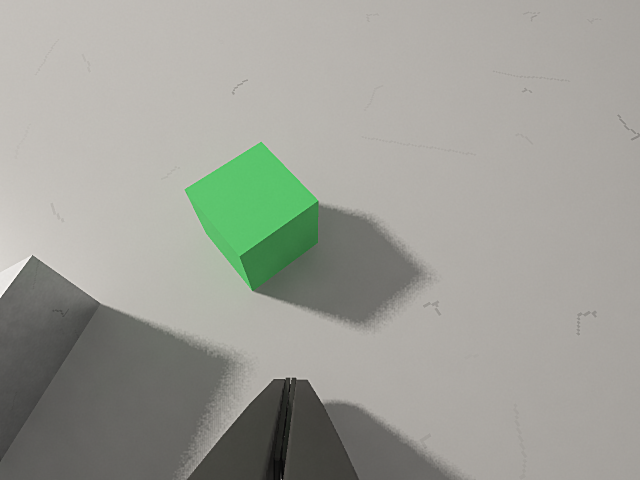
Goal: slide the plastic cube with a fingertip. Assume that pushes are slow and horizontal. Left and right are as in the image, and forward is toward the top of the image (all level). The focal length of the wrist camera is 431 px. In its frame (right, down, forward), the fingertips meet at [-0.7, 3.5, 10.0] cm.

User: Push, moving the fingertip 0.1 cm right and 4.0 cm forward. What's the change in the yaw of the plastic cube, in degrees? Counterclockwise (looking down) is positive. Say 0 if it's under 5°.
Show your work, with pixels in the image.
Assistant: The push goes from [291, 389] to [300, 236].
In the image, it goes mostly up.
The center of mass is at [256, 218]. Projected to the push's height, it's at [258, 227].
The push's line passes right of the center of mass.
Pushing up, right of the center of mass, turns it counterclockwise.
Answer: 20

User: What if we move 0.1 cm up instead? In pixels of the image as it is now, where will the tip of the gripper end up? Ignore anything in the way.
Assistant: [290, 388]

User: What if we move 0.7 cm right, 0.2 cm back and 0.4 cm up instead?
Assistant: [319, 395]
